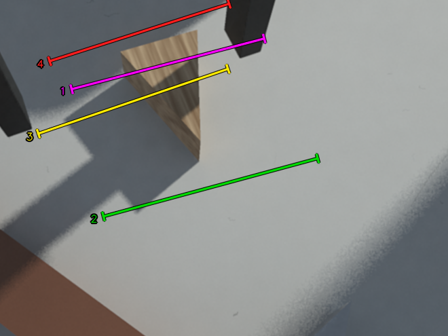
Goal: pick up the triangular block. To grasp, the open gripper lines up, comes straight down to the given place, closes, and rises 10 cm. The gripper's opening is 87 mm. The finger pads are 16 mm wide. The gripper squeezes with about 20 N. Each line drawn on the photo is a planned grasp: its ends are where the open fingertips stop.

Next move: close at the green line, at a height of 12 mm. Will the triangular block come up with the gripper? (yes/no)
no
